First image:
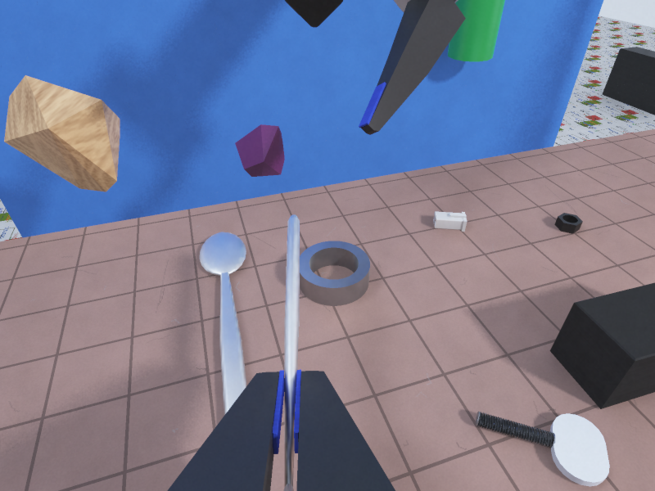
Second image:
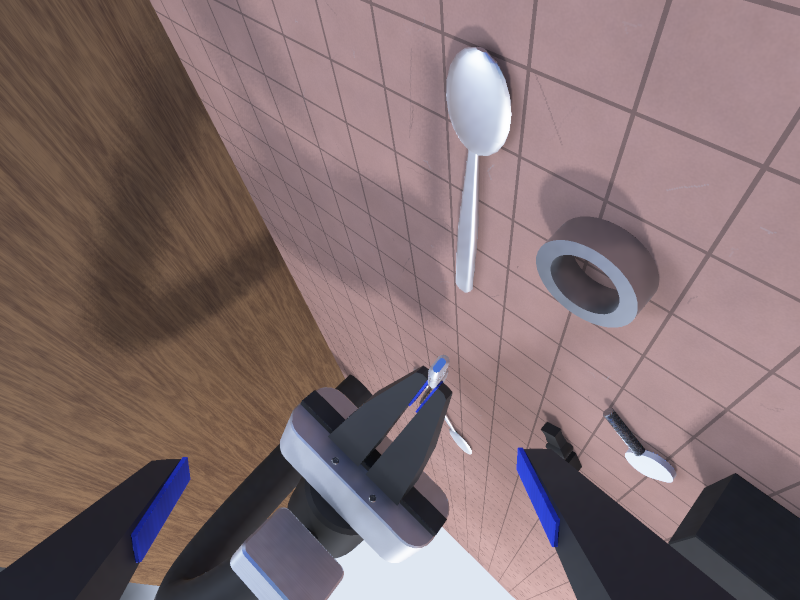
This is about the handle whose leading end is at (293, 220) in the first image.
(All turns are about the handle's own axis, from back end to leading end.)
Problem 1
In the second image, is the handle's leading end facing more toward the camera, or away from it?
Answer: Toward
